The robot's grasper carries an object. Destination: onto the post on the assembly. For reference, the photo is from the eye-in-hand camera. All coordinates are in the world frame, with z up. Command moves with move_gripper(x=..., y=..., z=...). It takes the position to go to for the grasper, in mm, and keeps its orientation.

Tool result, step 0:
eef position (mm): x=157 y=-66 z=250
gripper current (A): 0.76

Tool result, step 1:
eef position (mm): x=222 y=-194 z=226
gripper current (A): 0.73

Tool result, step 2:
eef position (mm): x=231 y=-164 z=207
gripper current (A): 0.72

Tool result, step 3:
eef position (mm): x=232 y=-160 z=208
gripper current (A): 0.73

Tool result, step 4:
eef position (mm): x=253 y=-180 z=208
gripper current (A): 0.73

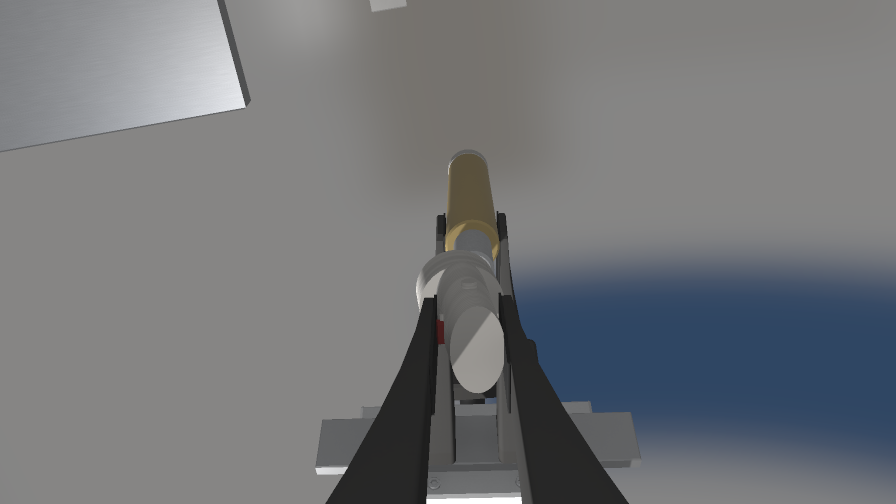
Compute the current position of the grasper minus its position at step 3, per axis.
x=21 y=-20 z=0
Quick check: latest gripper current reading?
0.73 A
